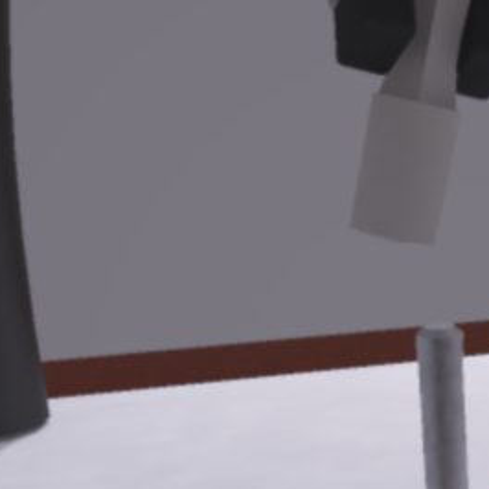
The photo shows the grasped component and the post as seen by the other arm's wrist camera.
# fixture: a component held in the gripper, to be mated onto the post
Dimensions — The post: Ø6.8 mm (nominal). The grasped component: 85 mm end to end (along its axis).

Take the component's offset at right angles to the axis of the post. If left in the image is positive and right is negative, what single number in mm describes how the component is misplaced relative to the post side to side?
+6.2 mm

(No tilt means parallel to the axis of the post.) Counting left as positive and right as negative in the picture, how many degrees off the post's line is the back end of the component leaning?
-15°

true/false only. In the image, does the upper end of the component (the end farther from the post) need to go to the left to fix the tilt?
true

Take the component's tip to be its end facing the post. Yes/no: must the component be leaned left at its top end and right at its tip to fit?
yes

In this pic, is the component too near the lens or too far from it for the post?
Too far

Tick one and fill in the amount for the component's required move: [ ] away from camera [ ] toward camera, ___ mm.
Toward camera, 17.2 mm
